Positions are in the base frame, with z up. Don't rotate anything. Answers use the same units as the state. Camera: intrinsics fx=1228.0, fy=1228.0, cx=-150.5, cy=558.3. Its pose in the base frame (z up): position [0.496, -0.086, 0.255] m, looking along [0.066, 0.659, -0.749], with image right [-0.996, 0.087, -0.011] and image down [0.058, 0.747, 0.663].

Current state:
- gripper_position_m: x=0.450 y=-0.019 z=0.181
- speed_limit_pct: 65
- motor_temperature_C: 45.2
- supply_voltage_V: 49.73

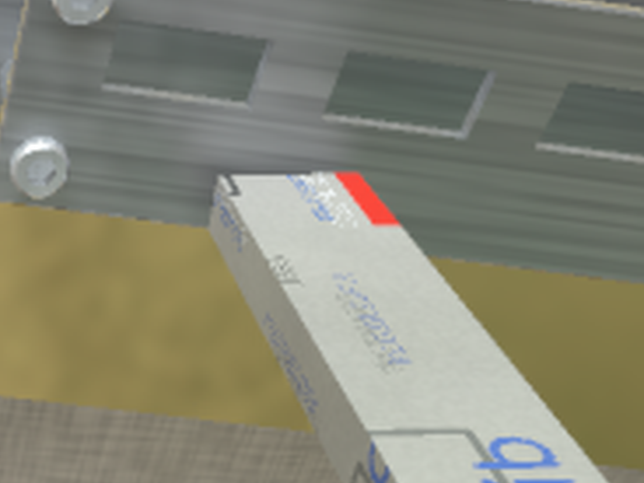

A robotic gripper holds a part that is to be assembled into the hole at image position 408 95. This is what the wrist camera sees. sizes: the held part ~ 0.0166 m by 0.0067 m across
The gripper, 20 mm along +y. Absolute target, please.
x=0.450 y=0.001 z=0.181

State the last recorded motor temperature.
45.2 C

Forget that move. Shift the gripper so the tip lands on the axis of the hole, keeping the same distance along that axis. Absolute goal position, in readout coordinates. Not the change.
x=0.437 y=-0.030 z=0.181
